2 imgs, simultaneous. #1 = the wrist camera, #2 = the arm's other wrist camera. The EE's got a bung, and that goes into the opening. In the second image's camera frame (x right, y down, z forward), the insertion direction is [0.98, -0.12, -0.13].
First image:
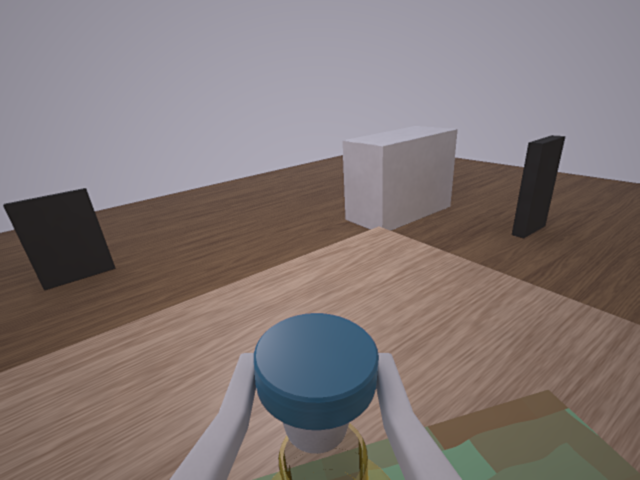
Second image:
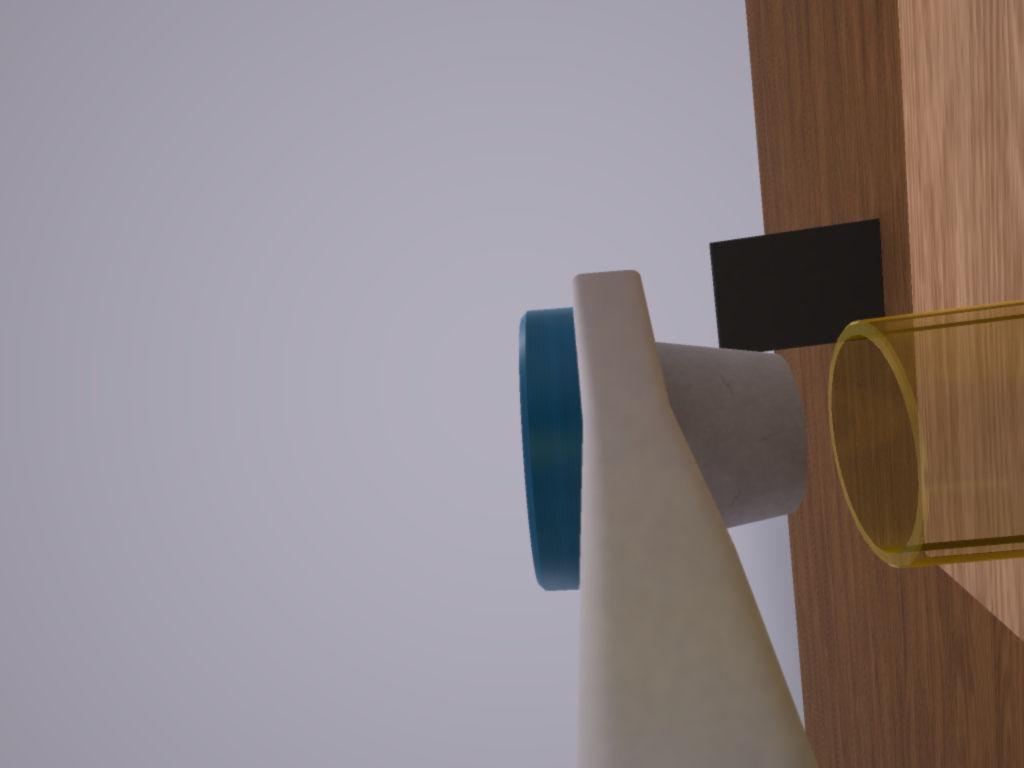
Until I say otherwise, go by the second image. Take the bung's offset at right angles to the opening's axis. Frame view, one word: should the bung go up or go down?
down
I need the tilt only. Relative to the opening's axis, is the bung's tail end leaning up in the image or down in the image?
Up
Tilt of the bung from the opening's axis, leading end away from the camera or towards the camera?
Away
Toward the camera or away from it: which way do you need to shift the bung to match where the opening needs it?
Toward
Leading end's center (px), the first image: (316, 423)
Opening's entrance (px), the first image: (322, 453)
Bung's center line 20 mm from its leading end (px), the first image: (316, 387)
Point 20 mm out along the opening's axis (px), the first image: (319, 419)
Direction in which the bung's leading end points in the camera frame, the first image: [0.00, 0.90, 0.43]
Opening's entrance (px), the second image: (868, 442)
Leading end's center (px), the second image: (779, 432)
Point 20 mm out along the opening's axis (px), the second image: (728, 457)
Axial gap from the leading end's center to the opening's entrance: 11.1 mm
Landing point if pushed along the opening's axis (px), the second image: (855, 424)
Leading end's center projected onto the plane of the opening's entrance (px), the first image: (318, 442)
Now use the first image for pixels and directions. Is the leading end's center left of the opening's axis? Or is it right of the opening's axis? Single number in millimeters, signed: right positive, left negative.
-1.4
